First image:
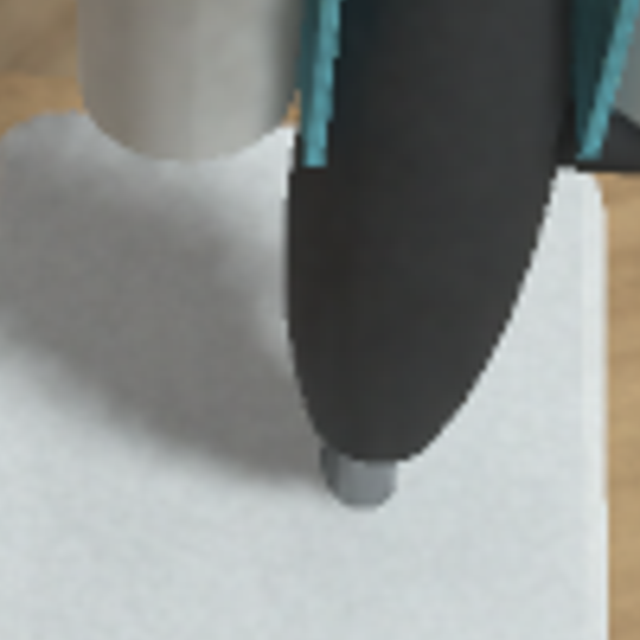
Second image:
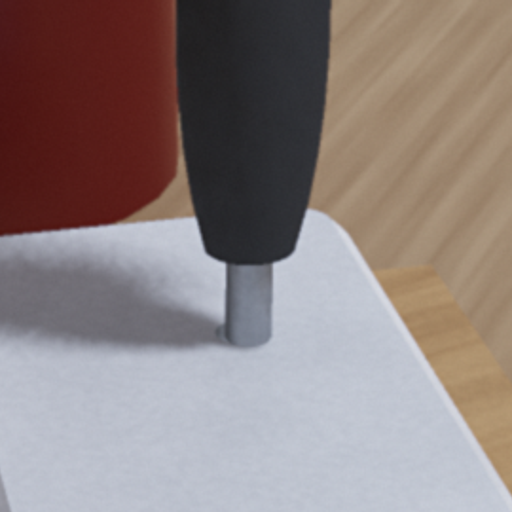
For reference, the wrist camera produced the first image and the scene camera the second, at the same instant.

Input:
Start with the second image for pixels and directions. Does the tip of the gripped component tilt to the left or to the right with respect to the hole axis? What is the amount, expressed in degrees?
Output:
1 degree left

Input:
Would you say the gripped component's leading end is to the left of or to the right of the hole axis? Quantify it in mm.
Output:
1 mm right

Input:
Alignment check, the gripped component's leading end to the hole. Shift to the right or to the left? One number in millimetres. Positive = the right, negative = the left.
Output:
-1

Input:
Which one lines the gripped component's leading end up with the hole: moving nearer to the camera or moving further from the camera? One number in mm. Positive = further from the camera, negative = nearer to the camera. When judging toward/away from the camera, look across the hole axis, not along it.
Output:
+1
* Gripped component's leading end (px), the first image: (361, 482)
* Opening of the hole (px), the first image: (358, 460)
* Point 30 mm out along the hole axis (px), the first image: (418, 93)
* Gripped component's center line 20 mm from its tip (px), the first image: (404, 253)
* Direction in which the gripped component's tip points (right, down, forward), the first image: [0.06, 0.54, 0.84]
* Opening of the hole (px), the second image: (241, 331)
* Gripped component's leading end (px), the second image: (248, 337)
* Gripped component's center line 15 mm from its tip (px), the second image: (251, 151)
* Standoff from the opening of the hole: 0 mm
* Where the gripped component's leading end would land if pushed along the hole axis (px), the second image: (248, 339)
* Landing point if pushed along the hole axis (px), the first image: (360, 483)

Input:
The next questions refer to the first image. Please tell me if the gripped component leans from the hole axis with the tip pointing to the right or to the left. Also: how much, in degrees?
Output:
1 degree left
